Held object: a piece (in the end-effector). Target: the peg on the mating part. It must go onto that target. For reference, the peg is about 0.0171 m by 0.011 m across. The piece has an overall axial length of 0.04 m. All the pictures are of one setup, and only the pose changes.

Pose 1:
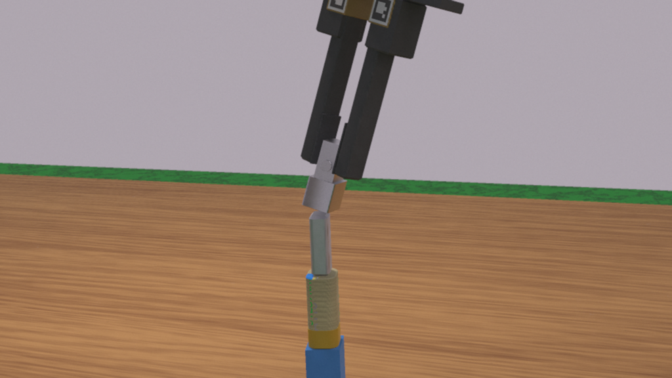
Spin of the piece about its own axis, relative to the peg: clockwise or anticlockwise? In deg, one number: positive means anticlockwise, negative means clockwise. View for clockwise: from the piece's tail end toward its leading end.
-13

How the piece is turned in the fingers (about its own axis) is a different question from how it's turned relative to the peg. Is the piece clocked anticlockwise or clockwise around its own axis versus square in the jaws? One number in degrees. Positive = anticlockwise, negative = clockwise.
31

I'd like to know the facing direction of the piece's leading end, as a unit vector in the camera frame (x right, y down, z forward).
[-0.25, 0.95, 0.18]

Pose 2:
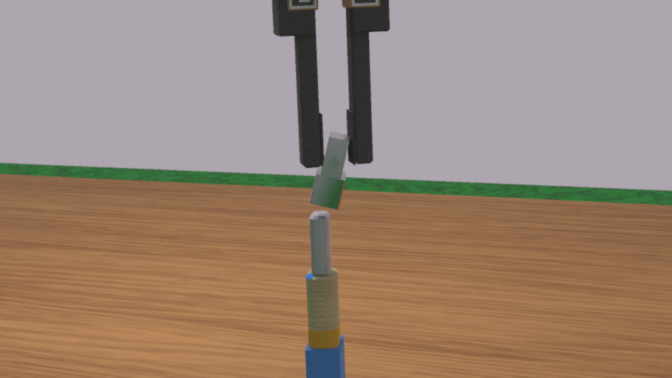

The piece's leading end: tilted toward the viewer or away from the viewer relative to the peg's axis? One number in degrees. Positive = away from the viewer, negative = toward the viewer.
2

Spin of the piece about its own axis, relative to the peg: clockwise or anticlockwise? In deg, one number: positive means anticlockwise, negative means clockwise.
4

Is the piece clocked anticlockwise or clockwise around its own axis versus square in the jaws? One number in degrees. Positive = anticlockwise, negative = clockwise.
-15

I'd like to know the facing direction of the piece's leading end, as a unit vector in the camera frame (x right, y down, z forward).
[-0.22, 0.95, 0.22]

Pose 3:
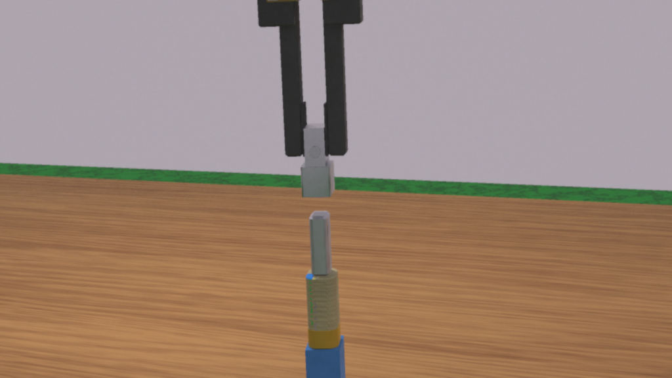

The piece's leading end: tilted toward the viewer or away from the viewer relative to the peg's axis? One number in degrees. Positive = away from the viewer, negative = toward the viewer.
0

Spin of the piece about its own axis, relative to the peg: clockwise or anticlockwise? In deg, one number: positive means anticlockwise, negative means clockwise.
0

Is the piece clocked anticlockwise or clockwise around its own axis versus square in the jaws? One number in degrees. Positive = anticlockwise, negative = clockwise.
0

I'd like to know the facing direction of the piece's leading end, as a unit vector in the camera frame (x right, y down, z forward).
[0.04, 0.98, 0.19]

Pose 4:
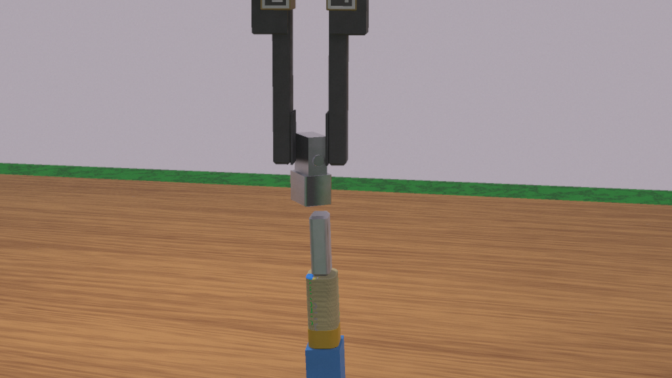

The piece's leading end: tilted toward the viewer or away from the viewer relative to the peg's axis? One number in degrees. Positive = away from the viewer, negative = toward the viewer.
0

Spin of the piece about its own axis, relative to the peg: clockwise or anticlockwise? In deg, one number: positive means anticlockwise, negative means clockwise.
30

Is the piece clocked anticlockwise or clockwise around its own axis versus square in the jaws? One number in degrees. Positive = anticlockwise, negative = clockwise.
30

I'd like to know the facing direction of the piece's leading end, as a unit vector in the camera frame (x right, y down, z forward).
[0.00, 0.98, 0.20]

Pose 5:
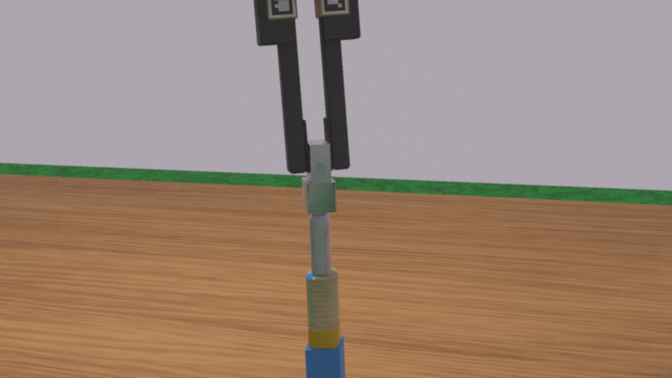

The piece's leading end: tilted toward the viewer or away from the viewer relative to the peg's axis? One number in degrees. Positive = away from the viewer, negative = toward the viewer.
0

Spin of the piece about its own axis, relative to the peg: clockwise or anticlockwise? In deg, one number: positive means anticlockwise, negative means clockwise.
16

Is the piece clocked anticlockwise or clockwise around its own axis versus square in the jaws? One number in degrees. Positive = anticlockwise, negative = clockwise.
0

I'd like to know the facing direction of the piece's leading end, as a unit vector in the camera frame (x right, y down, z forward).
[0.04, 0.98, 0.19]

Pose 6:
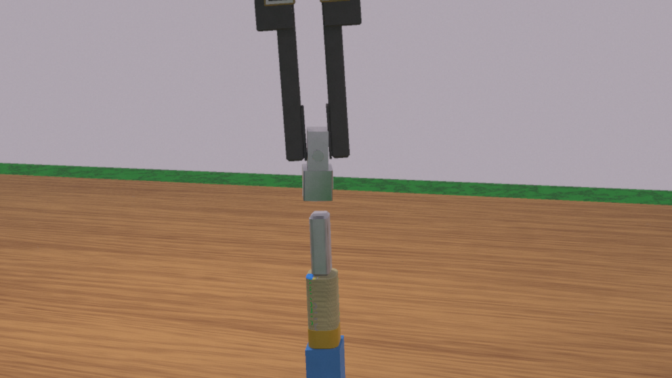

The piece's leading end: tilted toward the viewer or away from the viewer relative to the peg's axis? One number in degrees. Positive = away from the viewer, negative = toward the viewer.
0

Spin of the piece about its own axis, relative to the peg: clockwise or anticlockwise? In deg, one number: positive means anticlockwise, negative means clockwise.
9

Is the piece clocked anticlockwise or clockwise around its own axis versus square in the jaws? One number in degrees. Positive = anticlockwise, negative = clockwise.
2

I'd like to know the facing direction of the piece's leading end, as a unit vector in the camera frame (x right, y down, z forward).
[0.00, 0.98, 0.20]

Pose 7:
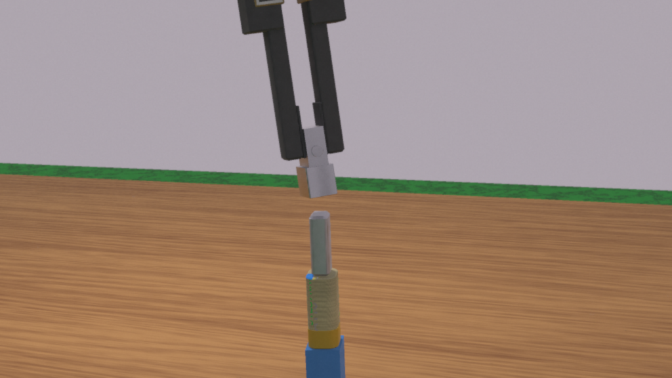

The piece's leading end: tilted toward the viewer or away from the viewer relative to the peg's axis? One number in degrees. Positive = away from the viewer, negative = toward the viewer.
-5

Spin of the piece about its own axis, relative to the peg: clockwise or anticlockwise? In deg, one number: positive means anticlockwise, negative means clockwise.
23

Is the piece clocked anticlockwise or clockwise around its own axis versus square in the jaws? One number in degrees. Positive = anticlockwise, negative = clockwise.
0

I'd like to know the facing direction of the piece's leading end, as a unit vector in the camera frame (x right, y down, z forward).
[0.14, 0.98, 0.11]
